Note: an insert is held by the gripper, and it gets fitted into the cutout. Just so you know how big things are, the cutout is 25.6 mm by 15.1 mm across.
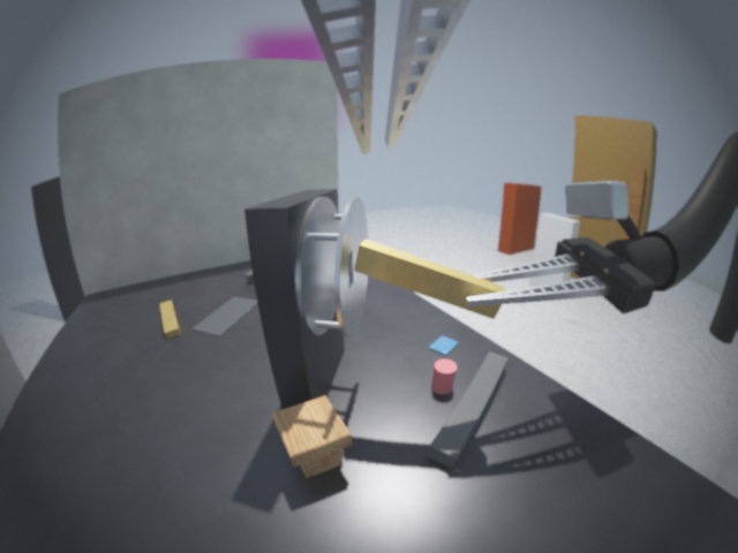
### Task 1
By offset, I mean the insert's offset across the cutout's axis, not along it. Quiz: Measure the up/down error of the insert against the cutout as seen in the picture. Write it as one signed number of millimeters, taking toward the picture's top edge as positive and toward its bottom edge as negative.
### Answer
+11.4 mm

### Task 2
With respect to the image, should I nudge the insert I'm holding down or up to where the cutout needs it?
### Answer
down

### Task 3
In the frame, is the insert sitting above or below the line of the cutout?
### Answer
Above

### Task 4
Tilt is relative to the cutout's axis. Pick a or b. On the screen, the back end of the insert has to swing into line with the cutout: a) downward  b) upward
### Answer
b
